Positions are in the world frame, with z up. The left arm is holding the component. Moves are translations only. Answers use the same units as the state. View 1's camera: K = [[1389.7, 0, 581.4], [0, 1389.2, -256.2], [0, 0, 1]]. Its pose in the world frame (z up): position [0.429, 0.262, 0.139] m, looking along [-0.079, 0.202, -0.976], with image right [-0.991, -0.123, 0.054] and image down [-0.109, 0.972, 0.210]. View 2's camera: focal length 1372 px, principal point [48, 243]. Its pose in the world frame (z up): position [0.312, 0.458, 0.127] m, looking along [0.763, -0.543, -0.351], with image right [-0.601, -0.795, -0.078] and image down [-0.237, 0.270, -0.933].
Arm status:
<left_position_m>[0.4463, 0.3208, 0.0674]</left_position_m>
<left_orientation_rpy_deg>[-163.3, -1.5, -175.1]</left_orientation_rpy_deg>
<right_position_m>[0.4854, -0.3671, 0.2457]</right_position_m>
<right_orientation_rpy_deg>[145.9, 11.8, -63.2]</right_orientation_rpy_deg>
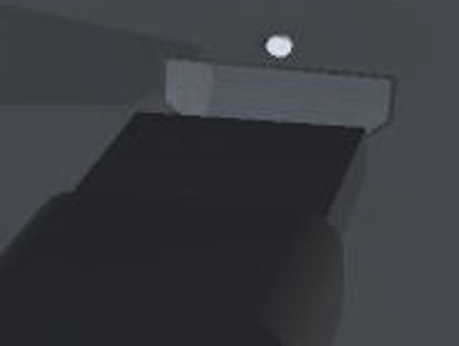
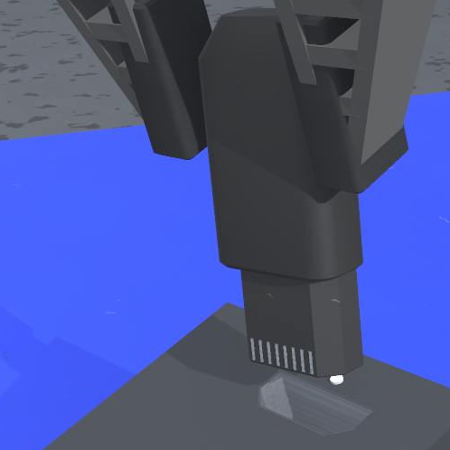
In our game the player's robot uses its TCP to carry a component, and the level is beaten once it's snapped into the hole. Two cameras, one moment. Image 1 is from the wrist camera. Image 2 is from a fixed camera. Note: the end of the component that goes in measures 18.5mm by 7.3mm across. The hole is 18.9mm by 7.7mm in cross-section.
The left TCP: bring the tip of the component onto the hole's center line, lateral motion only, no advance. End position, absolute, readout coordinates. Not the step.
[0.4455, 0.3217, 0.0671]
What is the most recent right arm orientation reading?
[145.9, 11.8, -63.2]
